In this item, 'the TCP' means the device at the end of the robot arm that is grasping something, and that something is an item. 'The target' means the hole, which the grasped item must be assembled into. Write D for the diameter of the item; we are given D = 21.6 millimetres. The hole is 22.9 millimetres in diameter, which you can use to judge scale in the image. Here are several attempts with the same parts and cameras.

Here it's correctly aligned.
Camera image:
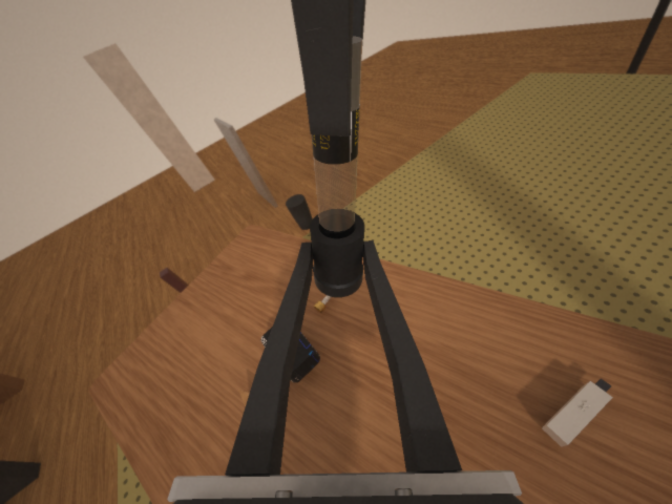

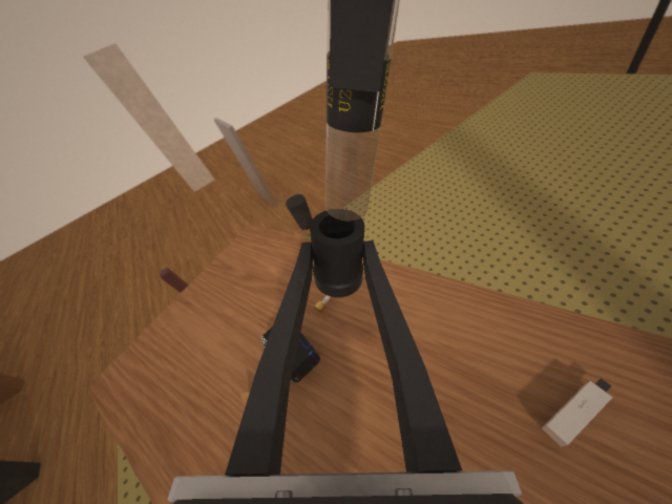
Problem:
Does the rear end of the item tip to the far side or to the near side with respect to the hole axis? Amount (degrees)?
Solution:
far side, 1°

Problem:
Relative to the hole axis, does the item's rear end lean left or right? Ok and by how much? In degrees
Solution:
right, 3°
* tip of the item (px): (346,208)
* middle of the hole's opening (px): (337,225)
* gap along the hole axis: 23.2 mm
